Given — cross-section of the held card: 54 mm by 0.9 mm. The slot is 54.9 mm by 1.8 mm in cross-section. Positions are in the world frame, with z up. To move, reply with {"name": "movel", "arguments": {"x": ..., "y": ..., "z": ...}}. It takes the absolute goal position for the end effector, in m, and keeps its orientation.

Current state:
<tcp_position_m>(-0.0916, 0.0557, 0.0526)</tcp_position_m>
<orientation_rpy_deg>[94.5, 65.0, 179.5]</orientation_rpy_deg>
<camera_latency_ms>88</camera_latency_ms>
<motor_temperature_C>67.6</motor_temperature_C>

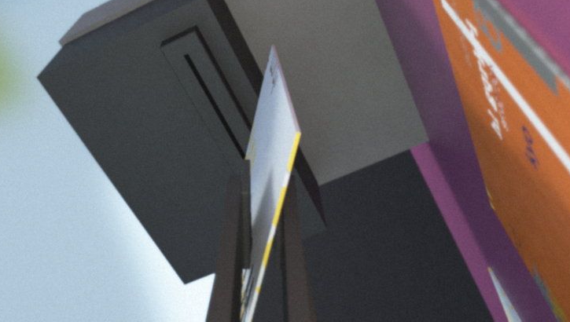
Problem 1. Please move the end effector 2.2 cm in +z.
{"name": "movel", "arguments": {"x": -0.0916, "y": 0.0557, "z": 0.0746}}
